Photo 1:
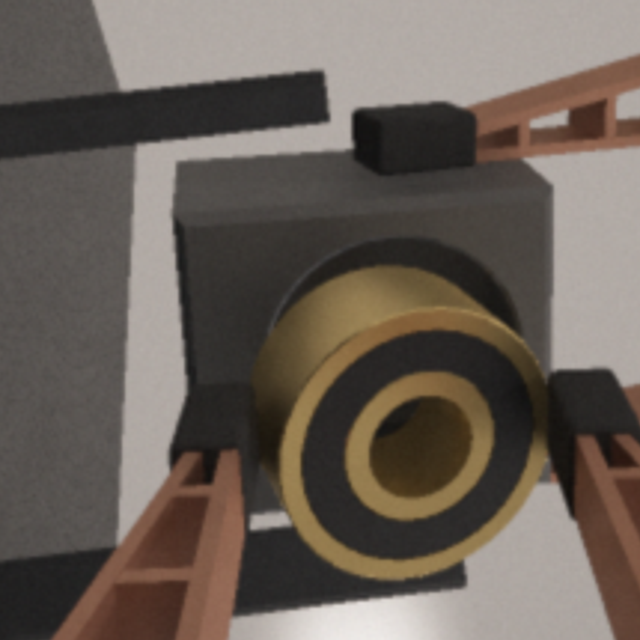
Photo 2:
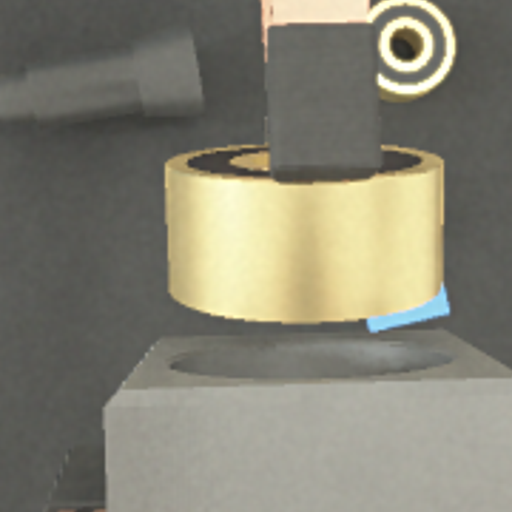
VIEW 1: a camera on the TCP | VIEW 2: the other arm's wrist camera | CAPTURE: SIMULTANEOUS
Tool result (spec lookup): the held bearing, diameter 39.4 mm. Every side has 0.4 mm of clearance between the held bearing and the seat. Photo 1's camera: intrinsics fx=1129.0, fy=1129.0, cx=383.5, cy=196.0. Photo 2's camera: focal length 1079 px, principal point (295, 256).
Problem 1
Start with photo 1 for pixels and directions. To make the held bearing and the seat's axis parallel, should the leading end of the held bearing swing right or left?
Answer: right
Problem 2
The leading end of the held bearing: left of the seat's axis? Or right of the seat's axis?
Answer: left
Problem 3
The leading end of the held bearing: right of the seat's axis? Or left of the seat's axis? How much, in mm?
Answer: left, 4.4 mm
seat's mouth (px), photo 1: (395, 360)
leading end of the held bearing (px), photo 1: (376, 393)
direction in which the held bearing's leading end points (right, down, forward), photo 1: [-0.34, -0.24, 0.91]
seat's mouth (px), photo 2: (310, 356)
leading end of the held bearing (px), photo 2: (305, 283)
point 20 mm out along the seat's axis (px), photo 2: (307, 216)
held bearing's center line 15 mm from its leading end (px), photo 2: (304, 182)
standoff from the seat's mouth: 10.1 mm
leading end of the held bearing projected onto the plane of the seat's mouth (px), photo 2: (307, 352)
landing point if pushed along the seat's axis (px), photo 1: (367, 365)
